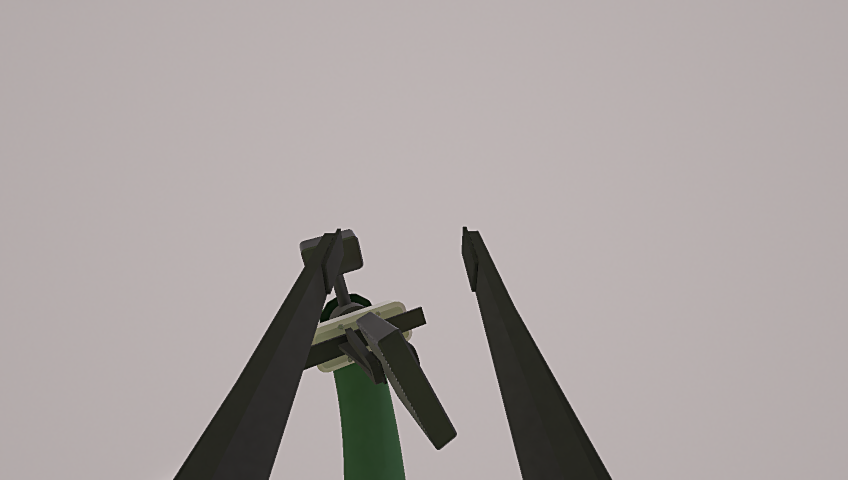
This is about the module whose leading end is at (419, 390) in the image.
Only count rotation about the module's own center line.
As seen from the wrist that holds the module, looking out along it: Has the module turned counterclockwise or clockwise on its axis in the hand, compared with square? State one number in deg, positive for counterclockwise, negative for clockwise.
-13
